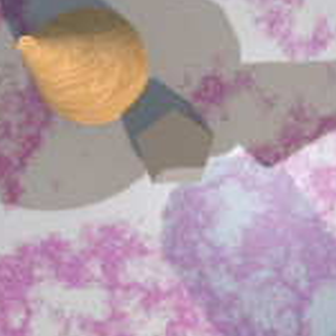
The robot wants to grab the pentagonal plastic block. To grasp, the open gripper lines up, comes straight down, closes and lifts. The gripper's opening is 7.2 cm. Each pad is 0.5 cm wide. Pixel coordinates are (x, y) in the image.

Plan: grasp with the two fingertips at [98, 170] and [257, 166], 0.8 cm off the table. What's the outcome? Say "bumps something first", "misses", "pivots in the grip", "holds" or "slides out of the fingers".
holds
